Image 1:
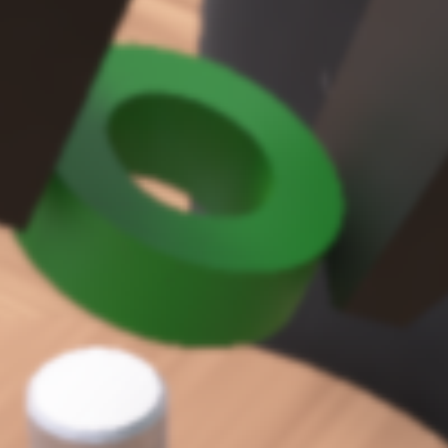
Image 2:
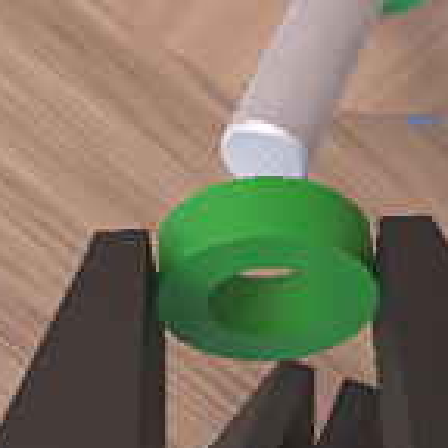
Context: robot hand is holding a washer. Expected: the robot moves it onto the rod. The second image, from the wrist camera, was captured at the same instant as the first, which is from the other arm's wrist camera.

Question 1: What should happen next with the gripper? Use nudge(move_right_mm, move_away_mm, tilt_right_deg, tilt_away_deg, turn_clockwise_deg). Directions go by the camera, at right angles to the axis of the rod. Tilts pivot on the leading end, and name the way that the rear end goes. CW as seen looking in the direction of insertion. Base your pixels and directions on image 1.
nudge(-3.6, -1.0, -20, 5, 0)
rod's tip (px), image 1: (96, 388)
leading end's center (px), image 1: (152, 237)
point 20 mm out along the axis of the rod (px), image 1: (86, 102)
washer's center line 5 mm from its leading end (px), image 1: (182, 172)
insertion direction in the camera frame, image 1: [-0.02, 0.68, 0.74]
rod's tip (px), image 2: (262, 162)
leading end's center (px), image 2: (264, 242)
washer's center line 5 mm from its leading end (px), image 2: (266, 289)
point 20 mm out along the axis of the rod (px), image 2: (187, 320)
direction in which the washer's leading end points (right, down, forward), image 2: [-0.03, -0.80, 0.59]
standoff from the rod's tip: 10.4 mm
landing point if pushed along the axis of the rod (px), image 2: (299, 163)
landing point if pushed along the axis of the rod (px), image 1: (154, 378)
